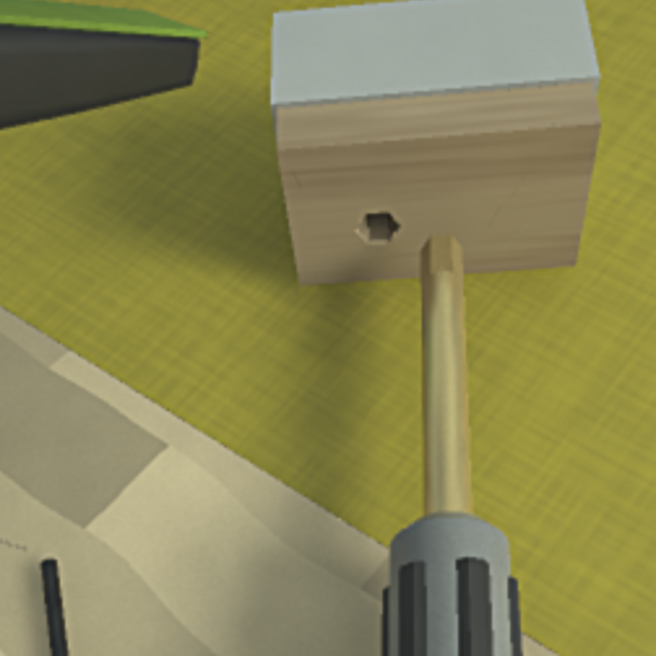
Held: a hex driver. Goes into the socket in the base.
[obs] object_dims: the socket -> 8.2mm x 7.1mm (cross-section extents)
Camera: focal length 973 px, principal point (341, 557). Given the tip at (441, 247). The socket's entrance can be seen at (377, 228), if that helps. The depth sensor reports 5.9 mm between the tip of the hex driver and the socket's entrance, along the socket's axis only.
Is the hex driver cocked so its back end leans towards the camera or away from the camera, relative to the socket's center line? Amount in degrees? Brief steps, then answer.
If it were straight, the hex driver would be seen about 45° from end-on
It's seen about 44° from end-on
Its back end leans 45 - 44 = 1° towards the camera, so its tip points away from the camera
Answer: 1° towards

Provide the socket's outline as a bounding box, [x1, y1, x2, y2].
[357, 213, 397, 242]

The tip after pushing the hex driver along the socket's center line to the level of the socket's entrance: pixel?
(439, 224)
